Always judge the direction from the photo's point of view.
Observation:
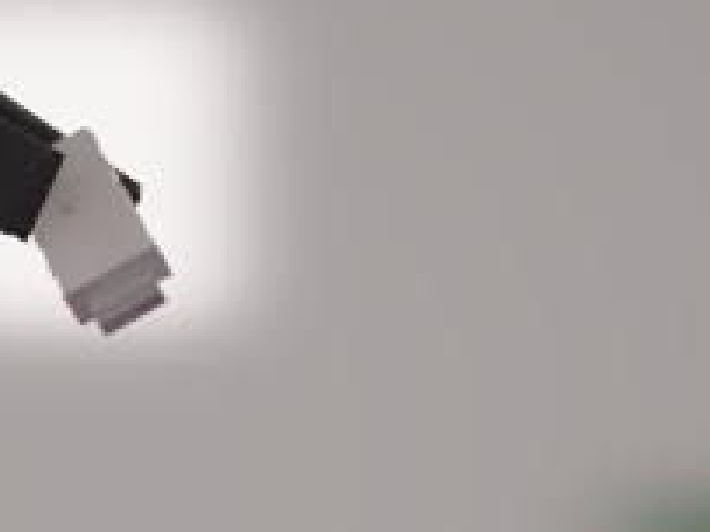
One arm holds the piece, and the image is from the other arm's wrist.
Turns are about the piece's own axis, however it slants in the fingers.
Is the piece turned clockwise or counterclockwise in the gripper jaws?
clockwise
